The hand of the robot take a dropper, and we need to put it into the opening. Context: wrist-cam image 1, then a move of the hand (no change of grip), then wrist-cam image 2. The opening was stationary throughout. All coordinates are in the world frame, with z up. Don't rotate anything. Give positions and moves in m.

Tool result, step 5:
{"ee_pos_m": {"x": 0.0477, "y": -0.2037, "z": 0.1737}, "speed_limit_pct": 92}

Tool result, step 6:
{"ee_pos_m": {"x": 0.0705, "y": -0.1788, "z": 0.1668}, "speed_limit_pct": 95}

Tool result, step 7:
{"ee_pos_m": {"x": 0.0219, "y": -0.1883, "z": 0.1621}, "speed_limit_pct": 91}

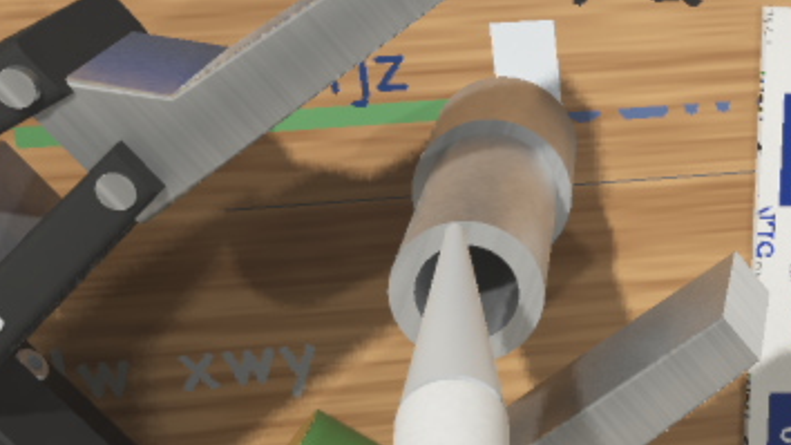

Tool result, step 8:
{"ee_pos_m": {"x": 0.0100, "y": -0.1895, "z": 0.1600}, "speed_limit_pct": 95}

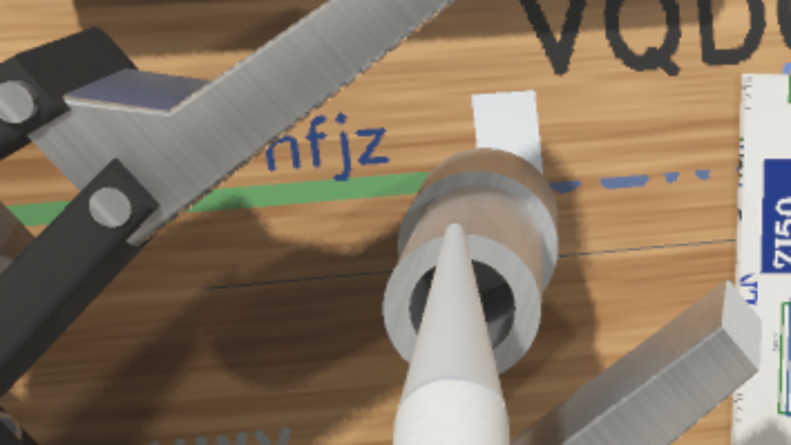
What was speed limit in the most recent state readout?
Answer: 95%
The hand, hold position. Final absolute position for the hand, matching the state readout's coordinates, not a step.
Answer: {"x": 0.0100, "y": -0.1895, "z": 0.1600}
